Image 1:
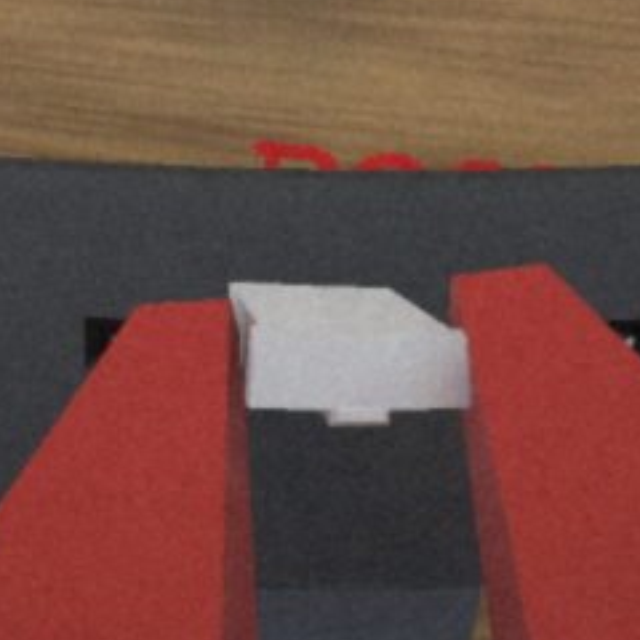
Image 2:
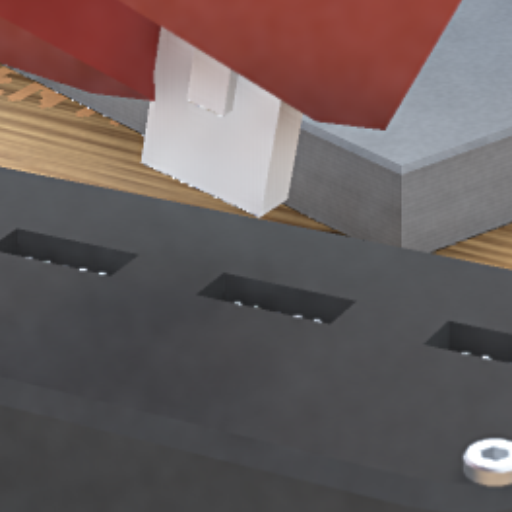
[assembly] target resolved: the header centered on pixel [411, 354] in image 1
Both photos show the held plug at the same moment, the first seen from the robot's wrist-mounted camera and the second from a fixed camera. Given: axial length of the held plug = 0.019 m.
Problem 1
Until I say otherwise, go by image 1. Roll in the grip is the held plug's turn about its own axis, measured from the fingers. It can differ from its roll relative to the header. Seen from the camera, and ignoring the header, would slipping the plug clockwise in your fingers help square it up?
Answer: No
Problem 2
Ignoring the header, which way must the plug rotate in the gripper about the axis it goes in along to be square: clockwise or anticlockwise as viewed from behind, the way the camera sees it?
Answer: anticlockwise
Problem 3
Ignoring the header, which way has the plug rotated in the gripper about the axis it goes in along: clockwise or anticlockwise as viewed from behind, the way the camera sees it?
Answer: clockwise
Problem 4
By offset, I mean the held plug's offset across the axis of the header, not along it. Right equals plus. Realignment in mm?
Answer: 9 mm
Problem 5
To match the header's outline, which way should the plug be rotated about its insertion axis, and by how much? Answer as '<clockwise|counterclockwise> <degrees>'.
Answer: counterclockwise 3.4
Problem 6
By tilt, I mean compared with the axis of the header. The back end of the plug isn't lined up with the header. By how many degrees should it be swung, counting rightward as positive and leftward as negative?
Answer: -11.8°
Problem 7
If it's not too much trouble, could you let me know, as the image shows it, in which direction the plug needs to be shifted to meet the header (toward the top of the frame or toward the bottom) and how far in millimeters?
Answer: Toward the bottom of the frame, 6 mm
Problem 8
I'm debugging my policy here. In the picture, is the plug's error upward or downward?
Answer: Upward
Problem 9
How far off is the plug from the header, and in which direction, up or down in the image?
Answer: 6 mm up
